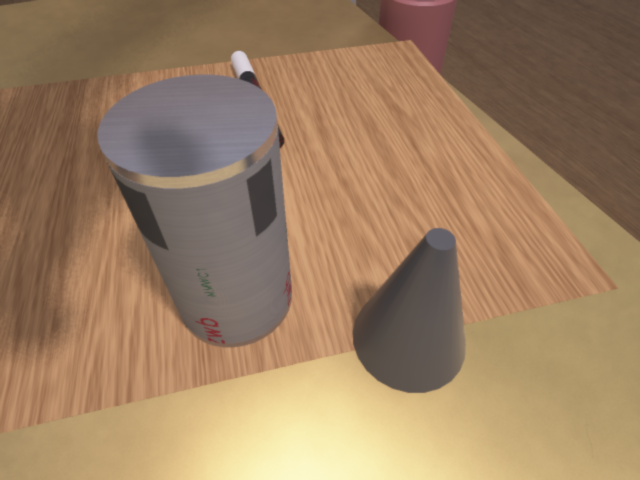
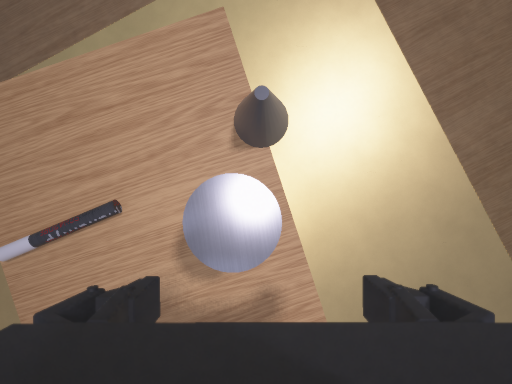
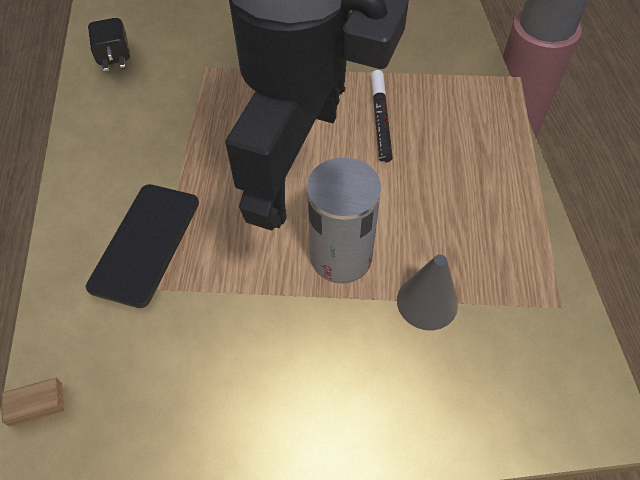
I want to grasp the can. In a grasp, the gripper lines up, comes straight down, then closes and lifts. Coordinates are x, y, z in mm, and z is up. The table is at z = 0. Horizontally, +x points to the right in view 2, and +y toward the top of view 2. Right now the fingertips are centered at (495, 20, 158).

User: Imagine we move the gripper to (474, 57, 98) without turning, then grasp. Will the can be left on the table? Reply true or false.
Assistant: false

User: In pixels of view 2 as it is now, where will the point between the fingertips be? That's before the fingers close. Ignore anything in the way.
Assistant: (232, 214)
